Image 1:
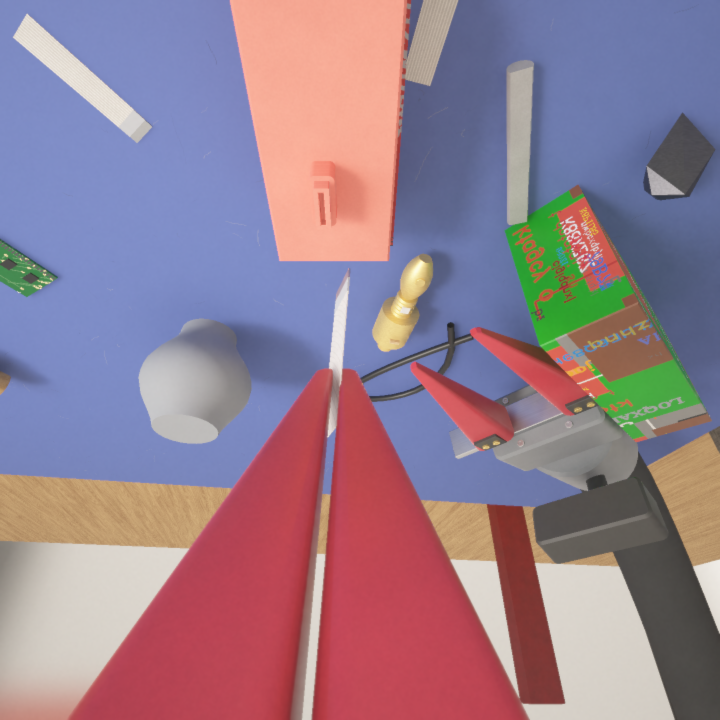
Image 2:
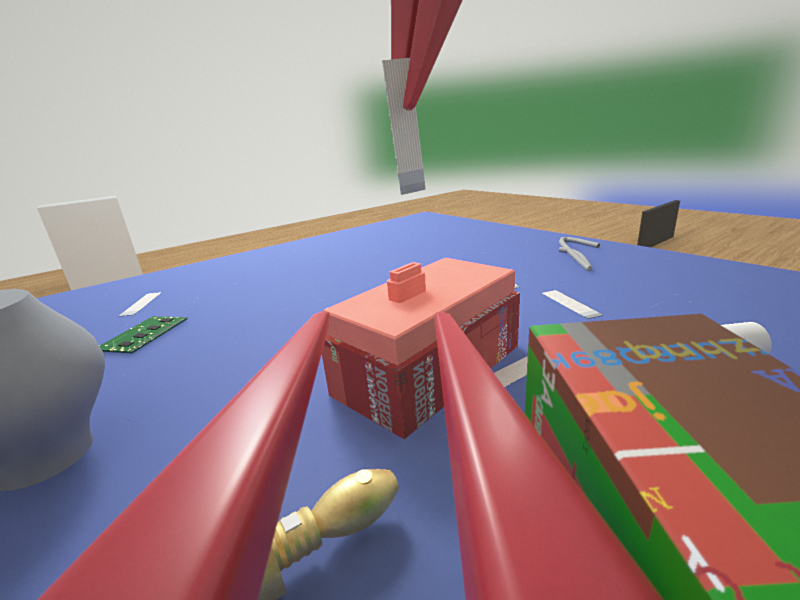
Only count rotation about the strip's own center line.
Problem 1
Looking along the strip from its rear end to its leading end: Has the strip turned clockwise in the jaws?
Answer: Yes
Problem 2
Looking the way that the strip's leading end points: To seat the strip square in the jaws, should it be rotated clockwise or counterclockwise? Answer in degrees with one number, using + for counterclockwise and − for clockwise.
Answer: 20.6
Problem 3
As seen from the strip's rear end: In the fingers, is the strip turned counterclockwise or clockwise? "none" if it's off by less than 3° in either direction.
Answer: Clockwise
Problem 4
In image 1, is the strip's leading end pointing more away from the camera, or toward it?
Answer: Away
